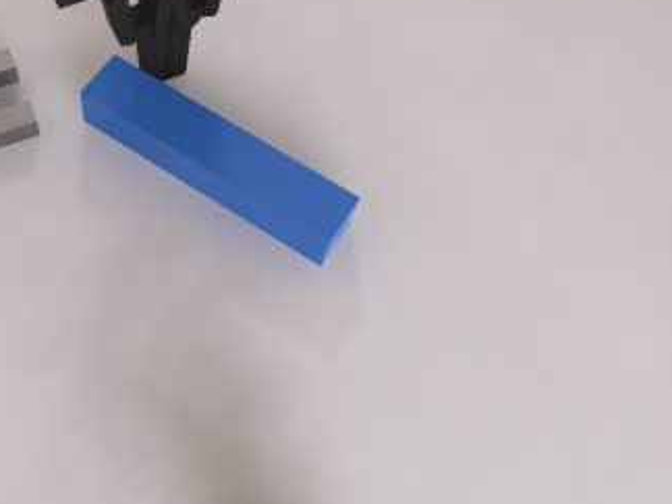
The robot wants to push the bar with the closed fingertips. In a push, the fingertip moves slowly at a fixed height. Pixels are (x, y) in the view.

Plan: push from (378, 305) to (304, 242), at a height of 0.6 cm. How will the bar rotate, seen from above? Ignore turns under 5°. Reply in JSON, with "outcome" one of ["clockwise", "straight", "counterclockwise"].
{"outcome": "straight"}
